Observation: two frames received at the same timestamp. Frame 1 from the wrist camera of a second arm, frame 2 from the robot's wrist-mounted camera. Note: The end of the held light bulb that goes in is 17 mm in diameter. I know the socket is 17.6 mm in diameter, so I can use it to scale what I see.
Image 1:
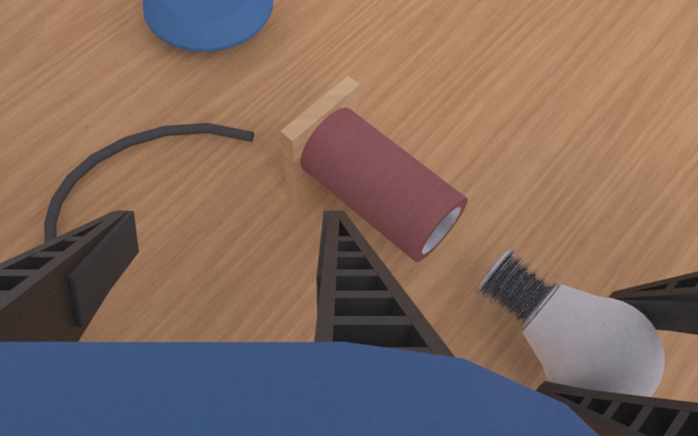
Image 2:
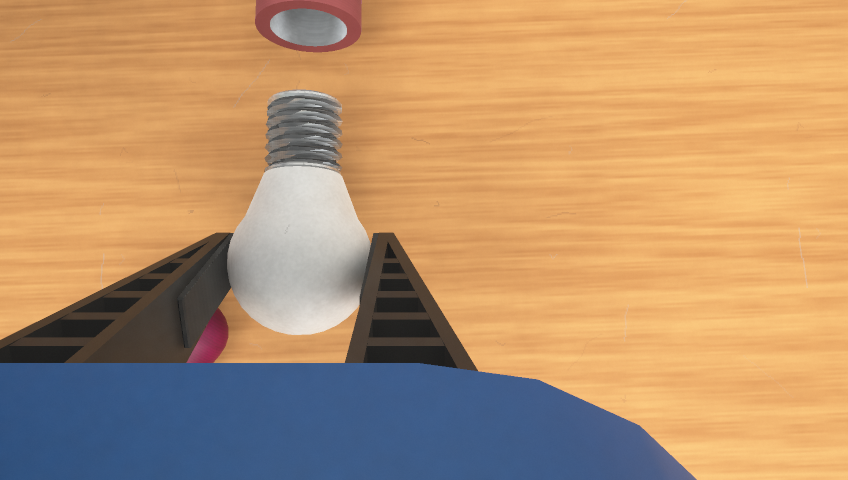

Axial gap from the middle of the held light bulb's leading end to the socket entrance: 18.4 mm
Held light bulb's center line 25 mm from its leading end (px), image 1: [565, 327]
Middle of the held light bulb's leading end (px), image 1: [492, 269]
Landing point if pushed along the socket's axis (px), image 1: [441, 229]
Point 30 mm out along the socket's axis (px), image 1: [525, 296]
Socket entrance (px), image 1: [441, 230]
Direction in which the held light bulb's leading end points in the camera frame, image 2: [-0.01, -0.99, 0.16]
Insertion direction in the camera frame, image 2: [0.00, -0.99, 0.17]
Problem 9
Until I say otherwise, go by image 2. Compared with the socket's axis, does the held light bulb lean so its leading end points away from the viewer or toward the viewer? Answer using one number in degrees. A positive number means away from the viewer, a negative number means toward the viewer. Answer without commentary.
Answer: -0.6
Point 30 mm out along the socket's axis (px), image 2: [304, 154]
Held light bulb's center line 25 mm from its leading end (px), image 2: [302, 212]
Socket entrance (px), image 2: [308, 28]
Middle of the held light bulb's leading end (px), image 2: [305, 102]
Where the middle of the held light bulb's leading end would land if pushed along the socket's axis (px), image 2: [307, 26]
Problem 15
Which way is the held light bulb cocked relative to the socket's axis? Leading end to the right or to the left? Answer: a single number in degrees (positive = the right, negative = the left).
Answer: -0.6
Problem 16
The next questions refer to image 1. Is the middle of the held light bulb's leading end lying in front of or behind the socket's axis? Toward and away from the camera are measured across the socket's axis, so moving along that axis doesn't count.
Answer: In front
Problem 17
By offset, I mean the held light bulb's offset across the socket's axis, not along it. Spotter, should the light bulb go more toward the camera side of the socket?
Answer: No
